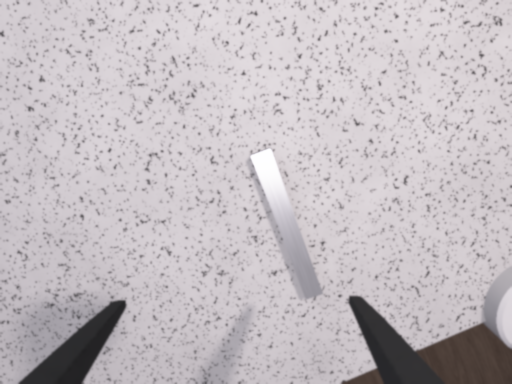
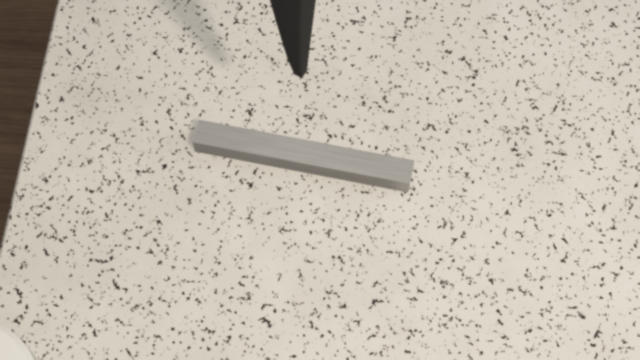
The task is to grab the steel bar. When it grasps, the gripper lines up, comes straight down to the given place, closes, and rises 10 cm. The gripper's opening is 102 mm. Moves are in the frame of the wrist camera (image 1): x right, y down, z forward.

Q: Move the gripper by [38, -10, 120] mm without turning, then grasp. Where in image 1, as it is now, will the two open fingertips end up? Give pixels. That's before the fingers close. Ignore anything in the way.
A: [229, 241] and [353, 239]

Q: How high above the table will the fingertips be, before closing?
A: 19 mm

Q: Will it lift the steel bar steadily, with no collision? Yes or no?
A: No

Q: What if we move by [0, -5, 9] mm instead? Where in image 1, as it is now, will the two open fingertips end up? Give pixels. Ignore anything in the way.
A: [133, 286] and [343, 282]

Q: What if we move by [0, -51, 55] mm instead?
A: [160, 191] and [323, 188]

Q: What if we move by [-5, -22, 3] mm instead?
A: [118, 254] and [336, 250]

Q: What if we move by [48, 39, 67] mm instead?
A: [238, 328] and [392, 325]
